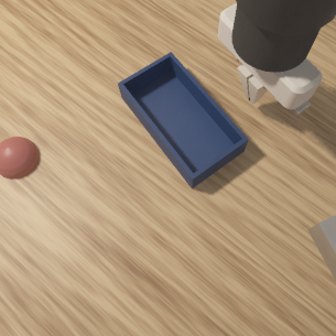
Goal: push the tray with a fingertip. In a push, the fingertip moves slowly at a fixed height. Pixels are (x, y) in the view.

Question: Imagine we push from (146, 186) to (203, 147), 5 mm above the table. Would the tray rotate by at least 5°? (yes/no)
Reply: yes

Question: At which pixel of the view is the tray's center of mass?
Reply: (181, 119)

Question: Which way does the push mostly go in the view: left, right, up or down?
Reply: right
